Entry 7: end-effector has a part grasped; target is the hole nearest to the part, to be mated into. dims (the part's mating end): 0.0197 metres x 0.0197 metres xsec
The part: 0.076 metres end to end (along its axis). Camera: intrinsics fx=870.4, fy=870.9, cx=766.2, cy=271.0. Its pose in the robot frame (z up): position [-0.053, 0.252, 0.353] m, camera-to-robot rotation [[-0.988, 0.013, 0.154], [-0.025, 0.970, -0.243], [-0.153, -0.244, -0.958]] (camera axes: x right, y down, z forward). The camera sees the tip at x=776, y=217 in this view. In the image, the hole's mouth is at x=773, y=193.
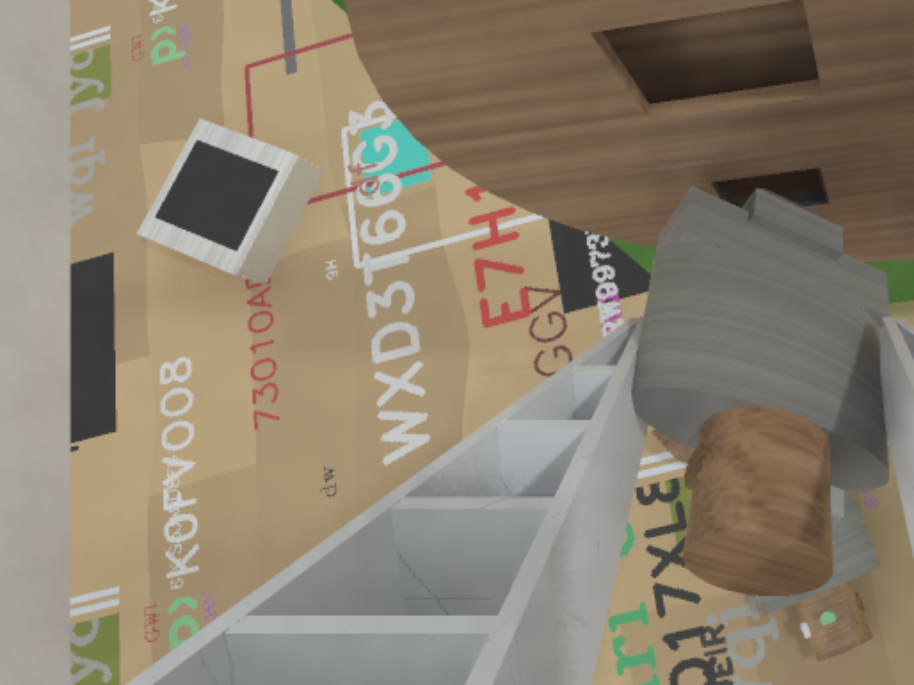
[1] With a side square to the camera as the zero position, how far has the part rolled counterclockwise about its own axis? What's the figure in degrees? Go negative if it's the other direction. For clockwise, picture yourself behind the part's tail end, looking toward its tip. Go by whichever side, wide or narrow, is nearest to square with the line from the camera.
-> -28
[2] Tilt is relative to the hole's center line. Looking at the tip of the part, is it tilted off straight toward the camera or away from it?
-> Away
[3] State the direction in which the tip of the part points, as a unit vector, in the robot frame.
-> [0.06, -0.87, -0.50]
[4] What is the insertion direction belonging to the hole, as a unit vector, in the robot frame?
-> [0.11, -0.99, 0.00]
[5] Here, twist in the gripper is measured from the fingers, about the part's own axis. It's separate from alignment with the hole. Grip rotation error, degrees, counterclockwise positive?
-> -29°
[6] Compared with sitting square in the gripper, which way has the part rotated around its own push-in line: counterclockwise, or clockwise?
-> It has rotated clockwise, by 29 degrees.
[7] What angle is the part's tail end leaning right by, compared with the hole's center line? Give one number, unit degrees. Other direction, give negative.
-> -5
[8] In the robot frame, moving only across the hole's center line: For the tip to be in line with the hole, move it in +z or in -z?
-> +z
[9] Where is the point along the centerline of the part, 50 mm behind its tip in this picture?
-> x=766, y=418
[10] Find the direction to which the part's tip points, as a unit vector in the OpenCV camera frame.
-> [0.04, -0.72, 0.70]
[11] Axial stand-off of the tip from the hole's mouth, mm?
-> 4.6 mm
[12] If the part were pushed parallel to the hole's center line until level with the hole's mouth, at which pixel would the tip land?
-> x=774, y=196
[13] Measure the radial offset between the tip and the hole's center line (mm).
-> 2.2 mm
